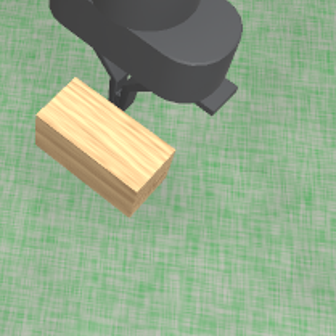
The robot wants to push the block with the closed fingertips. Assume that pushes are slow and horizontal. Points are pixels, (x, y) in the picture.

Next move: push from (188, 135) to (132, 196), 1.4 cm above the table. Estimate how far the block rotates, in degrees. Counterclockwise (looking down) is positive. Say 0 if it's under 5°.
-39
